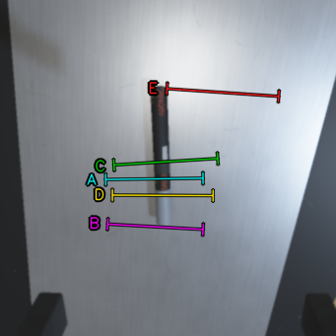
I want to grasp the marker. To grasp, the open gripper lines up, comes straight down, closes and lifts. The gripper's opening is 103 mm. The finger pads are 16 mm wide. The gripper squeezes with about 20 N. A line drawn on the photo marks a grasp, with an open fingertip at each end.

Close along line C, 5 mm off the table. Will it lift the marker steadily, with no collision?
Yes.
